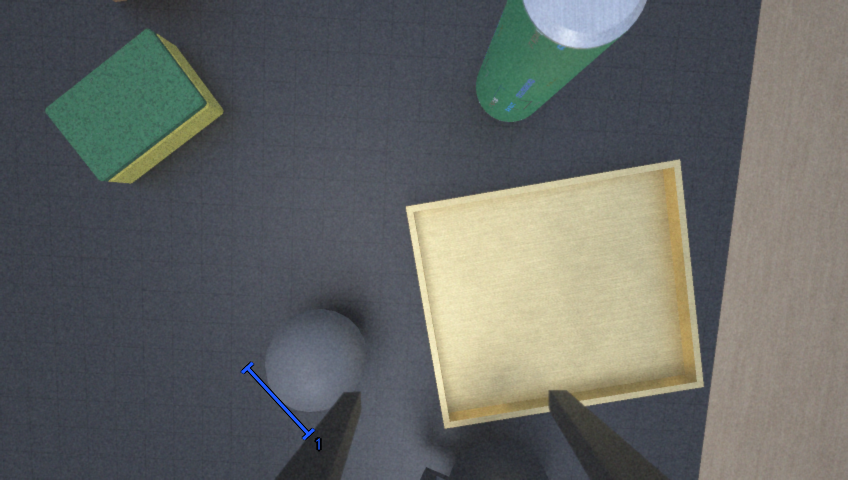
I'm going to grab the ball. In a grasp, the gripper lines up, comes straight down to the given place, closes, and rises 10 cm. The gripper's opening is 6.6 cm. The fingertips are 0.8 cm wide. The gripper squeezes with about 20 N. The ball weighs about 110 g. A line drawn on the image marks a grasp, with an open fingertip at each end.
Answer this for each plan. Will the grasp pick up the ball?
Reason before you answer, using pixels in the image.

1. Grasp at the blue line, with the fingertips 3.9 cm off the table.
Open fingertips: (247, 367) and (308, 434)
Way in: clear.
Between the pads: nothing. They close 0.3 cm to the side of it.
Answer: No
